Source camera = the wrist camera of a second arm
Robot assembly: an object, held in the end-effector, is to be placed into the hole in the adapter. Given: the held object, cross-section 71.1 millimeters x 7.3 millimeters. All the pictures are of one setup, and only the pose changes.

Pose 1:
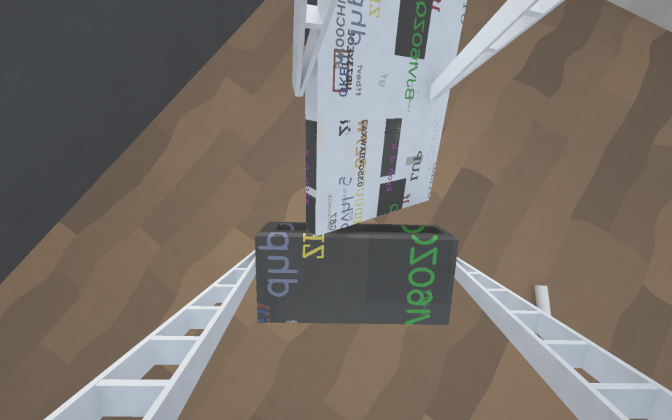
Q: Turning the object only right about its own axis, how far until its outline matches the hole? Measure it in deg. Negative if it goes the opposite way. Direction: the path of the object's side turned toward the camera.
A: -36
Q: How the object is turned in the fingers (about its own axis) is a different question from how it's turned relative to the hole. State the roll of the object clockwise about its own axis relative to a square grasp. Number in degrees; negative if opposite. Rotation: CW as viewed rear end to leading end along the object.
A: -12
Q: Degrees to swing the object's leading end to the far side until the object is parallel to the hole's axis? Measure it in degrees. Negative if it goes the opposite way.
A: -13
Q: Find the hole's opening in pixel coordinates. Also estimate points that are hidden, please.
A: (359, 228)

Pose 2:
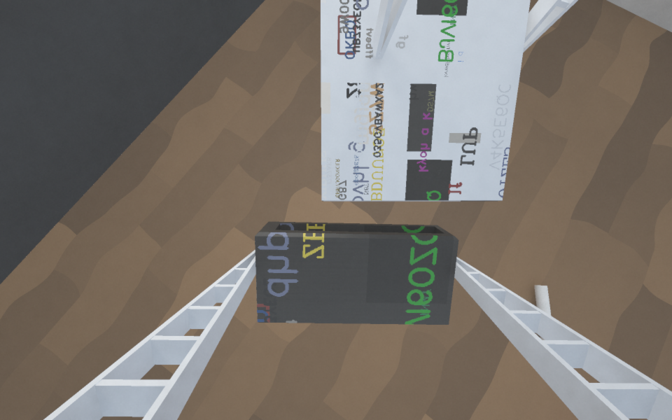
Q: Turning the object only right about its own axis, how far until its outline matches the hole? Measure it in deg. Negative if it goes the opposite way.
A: -1
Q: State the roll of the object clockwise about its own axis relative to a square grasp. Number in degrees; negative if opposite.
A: 17
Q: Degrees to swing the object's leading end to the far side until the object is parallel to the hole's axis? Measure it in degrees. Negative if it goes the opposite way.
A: -2
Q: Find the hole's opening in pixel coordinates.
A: (359, 228)

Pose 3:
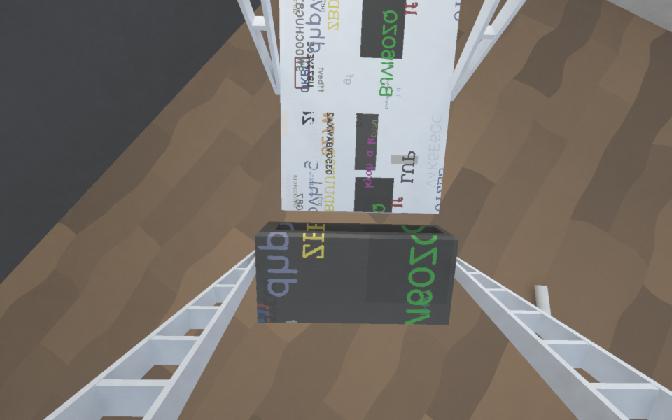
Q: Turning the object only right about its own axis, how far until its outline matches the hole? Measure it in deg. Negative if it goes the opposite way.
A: 0
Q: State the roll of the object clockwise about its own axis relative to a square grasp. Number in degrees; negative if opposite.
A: 0
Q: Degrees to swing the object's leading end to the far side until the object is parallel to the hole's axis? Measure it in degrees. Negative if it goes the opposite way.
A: 0
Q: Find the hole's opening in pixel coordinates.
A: (359, 228)

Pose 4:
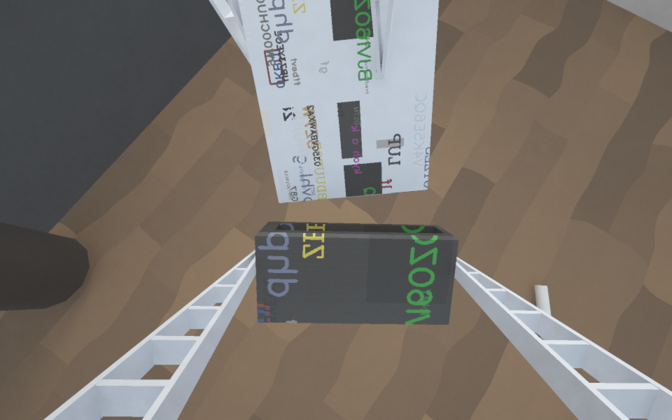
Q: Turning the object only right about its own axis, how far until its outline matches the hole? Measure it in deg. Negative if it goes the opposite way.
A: 1
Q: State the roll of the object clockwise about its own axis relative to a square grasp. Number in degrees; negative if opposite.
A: -20
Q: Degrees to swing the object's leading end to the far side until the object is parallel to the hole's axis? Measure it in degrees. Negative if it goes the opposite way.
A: -15
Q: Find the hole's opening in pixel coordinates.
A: (359, 228)
